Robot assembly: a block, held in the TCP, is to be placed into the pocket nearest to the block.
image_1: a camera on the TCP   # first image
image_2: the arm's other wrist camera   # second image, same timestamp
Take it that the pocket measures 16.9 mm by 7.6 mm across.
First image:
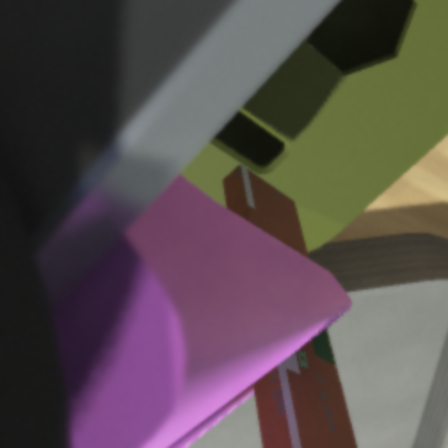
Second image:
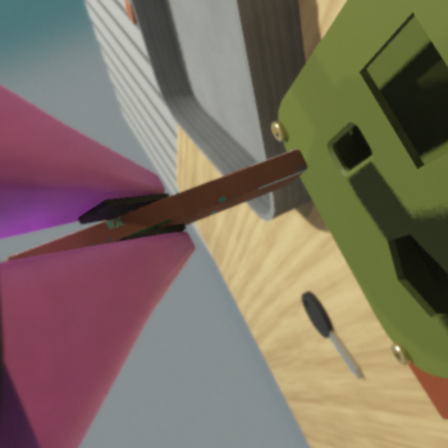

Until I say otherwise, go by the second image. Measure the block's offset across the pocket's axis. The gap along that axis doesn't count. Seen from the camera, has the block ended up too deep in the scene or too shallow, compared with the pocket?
Too deep
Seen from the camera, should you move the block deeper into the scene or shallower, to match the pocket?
Shallower
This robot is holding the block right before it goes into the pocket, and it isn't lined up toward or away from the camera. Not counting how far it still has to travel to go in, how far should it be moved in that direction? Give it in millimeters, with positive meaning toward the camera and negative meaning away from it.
+1.6 mm
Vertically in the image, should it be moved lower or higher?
Lower
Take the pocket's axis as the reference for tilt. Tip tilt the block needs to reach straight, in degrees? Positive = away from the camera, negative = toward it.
-3°
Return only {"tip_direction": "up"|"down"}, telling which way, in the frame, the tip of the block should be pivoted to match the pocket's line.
{"tip_direction": "up"}
